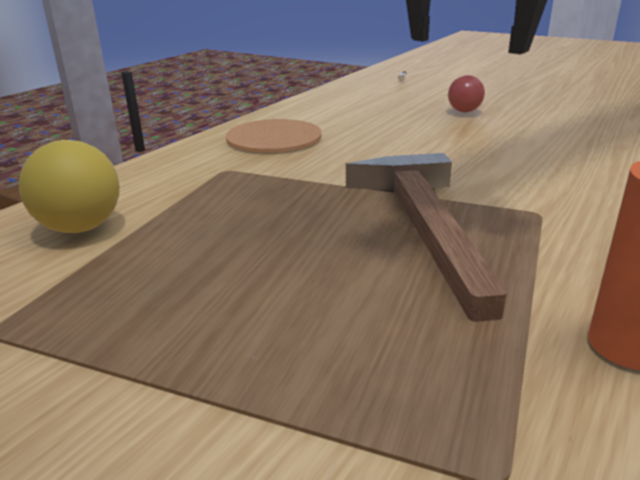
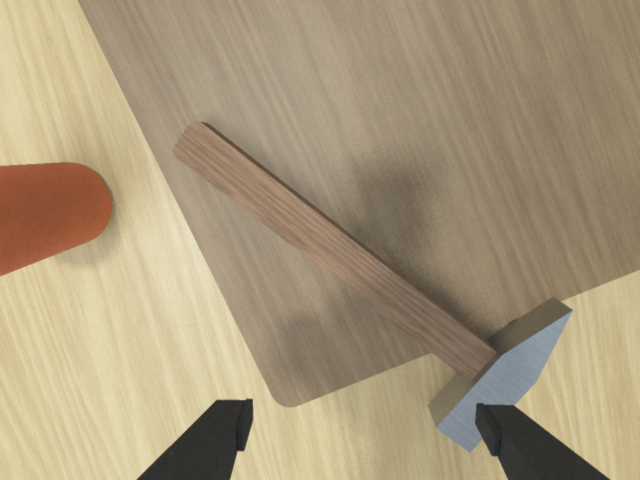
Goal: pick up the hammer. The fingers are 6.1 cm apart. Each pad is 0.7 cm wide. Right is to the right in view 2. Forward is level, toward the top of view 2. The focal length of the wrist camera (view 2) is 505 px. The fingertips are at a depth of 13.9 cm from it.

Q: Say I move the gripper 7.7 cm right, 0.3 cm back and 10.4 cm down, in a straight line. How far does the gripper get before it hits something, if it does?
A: All the way

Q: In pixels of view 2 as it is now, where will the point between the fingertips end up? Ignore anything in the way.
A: (511, 305)

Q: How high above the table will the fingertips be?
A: 2.4 cm
